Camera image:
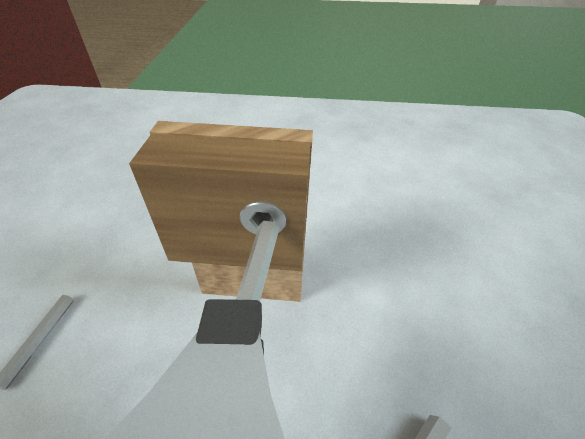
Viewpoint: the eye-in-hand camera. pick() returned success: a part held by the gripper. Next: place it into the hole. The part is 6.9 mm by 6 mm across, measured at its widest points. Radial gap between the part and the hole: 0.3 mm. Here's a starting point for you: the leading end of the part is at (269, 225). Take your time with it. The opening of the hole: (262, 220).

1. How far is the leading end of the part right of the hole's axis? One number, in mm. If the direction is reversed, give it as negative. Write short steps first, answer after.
Tip at (269, 225), hole at (262, 220)
Gap along the axis ≈ 2.3 mm
Pushed straight in, it lands at (270, 220)
Its miss has a component of 7.5 px right
Scale that way ≈ 2.98 px/mm
Offset = 7.5 / 2.98 = 2.5 mm
So: 2.5

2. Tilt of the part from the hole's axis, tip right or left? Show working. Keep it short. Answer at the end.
Tip at (269, 225)
20 mm back along its center line: (253, 280)
If it were straight, that would be at (260, 275)
The difference has a component of 5.6 px left
At about 3.45 px/mm, that's 5.6 / 3.45 = 1.6 mm
Its rear end leans asin(1.6 / 20) = 5° that way, so its tip points right
So: Right

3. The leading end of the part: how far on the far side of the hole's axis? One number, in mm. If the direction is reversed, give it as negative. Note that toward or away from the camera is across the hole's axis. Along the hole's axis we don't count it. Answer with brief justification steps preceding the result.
Tip at (269, 225), hole at (262, 220)
Gap along the axis ≈ 2.3 mm
Pushed straight in, it lands at (270, 220)
Its miss has a component of 1.6 px towards the camera
Scale that way ≈ 2.06 px/mm
Offset = 1.6 / 2.06 = 0.8 mm
So: -0.8

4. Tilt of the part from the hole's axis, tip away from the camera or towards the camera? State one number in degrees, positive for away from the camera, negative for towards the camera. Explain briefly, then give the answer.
If it were straight, the part would be seen about 47° from end-on
It's seen about 57° from end-on
Its rear end leans 57 - 47 = 10° away from the camera, so its tip points towards the camera
So: -10

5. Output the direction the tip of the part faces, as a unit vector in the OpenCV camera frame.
[0.19, -0.79, 0.59]

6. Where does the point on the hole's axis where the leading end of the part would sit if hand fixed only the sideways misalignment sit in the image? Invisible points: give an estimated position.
(261, 225)
